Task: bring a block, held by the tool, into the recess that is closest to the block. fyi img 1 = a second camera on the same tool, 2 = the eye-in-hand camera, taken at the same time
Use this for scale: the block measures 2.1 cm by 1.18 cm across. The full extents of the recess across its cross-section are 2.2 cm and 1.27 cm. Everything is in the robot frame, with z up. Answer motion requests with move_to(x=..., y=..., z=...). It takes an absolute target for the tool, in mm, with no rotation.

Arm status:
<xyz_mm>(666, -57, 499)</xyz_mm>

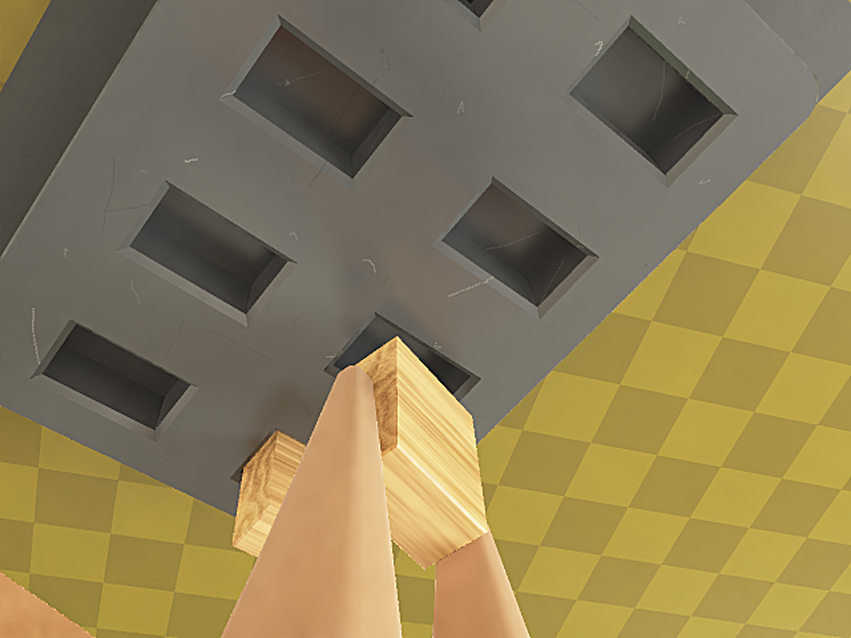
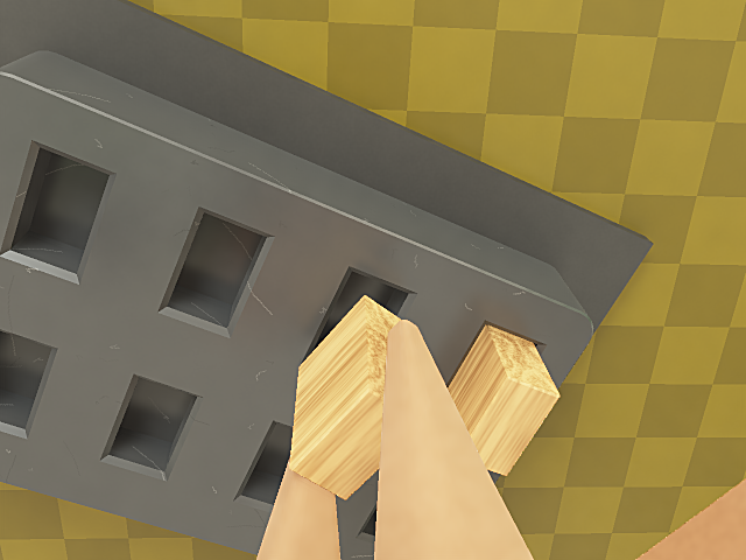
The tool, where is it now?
(666, -57, 499)
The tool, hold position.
move_to(x=666, y=-57, z=499)
